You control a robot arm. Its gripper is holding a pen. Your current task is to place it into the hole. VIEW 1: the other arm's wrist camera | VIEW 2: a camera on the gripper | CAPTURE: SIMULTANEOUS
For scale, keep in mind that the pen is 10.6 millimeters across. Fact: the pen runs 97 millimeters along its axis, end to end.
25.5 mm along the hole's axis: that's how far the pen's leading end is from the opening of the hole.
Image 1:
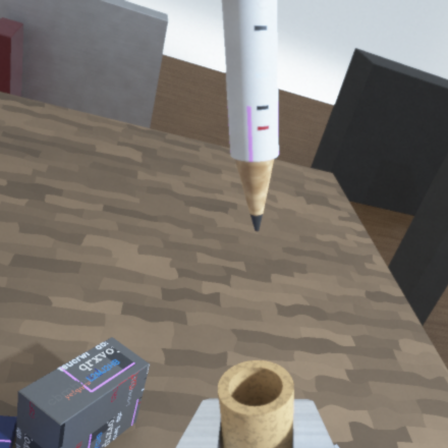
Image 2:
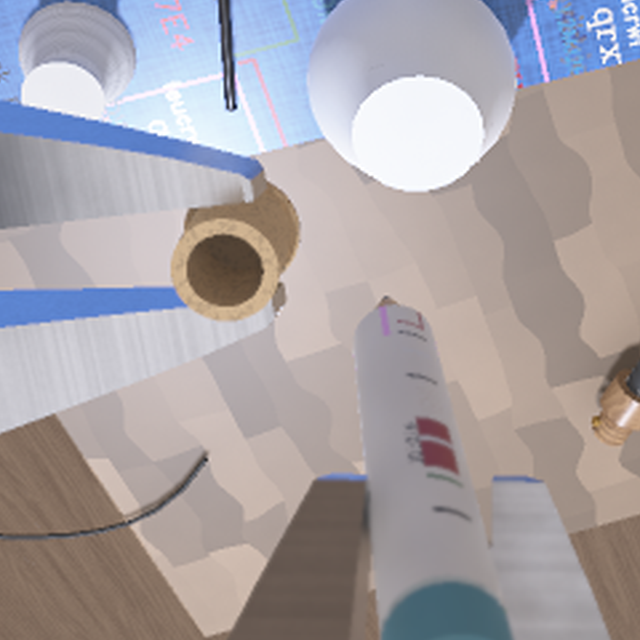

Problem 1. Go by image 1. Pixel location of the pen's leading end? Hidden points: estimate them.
x=256, y=230
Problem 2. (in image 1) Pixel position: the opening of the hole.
x=255, y=386
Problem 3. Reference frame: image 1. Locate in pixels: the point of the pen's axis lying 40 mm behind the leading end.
x=250, y=45
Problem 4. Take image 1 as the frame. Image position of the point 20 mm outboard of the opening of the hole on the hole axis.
x=252, y=316
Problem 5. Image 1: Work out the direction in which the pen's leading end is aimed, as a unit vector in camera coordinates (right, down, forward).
[0.00, 0.85, 0.53]
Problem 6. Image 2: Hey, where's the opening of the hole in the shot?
x=224, y=270
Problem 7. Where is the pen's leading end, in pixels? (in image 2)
x=386, y=299
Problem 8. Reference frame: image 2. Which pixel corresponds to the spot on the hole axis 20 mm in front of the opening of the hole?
x=206, y=311
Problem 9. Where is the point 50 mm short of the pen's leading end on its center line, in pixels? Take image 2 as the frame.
x=411, y=443
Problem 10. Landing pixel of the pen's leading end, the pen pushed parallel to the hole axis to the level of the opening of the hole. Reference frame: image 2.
x=389, y=248
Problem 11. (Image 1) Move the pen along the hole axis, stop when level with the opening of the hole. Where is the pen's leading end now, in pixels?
x=260, y=314
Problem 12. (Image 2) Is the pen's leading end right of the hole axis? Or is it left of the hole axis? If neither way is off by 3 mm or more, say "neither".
Right
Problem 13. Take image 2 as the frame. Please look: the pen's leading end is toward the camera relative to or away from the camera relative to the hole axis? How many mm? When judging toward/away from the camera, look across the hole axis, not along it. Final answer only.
Toward, 11 mm
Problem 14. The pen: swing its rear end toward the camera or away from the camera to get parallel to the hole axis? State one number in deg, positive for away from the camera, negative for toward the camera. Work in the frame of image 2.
1.8
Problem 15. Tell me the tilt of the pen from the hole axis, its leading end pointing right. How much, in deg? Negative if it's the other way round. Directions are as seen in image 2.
-4.1
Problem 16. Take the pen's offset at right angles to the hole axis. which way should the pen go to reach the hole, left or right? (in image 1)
left
